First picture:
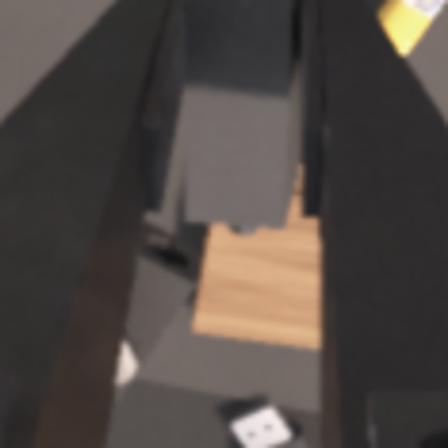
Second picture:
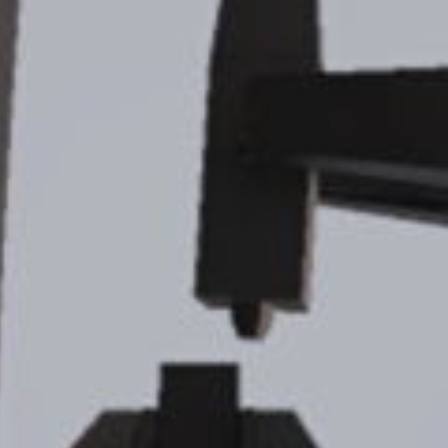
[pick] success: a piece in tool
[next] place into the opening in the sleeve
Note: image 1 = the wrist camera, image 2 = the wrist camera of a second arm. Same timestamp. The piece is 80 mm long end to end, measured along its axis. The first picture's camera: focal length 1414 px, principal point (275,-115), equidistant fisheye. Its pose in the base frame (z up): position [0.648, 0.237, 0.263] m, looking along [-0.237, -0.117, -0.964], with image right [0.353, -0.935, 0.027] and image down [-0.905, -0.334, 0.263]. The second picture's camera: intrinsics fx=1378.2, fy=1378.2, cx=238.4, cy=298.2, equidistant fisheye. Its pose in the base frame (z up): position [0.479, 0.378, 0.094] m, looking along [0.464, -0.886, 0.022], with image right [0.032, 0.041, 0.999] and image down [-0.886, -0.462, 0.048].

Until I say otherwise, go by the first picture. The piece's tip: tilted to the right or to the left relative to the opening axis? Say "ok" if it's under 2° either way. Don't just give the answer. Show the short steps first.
Tip at (243,229)
20 mm back along its center line: (246,92)
If it were straight, that would be at (323,108)
The difference has a component of 74.2 px to the left
At about 7.93 px/mm, that's 74.2 / 7.93 = 9.4 mm
Its rear end leans asin(9.4 / 20) = 28° that way, so its tip points to the right
So: right

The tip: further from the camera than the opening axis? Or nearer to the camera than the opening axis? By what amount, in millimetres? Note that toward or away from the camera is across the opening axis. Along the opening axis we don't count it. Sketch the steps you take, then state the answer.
The first picture: tip at (243,229), opening at (168,251)
The second picture: tip at (250,339), opening at (200,383)
Let g be the gap along the axis, d the offset away from the first picture's camera, and s the offset to the right in the first picture
s ≈ 6.8 mm
In the first picture it looks 7.7 mm out along the axis: 0.9 g + 0.43 d - 0.01 s = 7.7
In the second picture it looks 6.9 mm across the axis (right is positive): -0.97 d + 0.24 s = 6.9
Solving: g = 11.2 mm, d = -5.4 mm
So: 5.4 mm nearer

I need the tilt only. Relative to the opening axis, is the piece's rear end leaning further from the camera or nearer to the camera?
nearer

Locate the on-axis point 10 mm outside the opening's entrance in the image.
(204,195)

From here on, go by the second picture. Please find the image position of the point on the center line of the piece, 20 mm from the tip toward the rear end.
(259,200)

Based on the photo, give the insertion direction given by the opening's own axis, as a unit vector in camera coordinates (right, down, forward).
[0.00, 0.79, -0.61]

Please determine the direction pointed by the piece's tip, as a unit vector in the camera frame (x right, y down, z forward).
[-0.06, 0.99, -0.14]

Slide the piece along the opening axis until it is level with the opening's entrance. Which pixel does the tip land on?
(251,406)

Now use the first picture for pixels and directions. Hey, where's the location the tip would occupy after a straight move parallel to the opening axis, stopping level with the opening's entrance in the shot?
(201,293)

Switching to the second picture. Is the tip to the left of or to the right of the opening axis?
right
